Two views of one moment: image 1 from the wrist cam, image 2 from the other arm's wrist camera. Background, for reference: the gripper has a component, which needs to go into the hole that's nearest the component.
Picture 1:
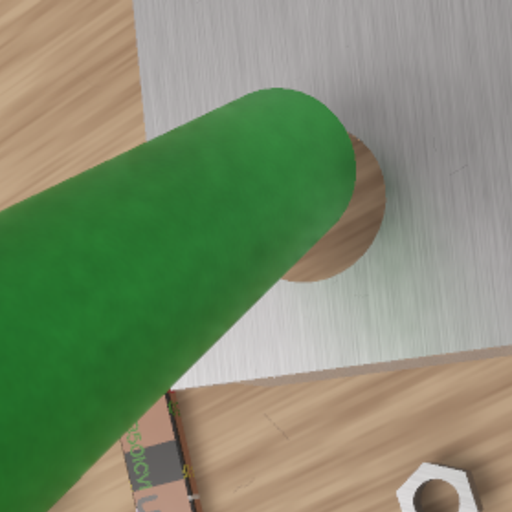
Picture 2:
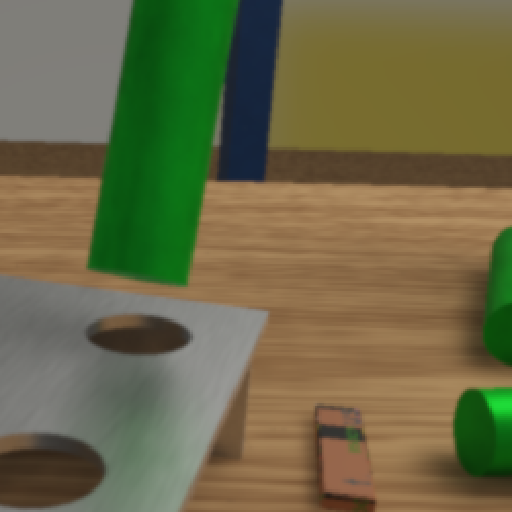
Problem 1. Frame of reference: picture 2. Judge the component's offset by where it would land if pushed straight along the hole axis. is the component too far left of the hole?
yes

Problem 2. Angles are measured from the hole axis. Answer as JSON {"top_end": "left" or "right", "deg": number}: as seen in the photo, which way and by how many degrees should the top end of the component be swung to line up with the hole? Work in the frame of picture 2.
{"top_end": "left", "deg": 7}

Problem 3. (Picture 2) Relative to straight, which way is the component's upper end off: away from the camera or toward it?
Its upper end is off away from the camera.

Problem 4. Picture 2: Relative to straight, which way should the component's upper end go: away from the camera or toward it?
Its upper end should go toward the camera.

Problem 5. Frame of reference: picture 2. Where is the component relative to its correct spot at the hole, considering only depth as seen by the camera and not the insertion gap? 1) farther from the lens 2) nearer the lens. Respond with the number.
2
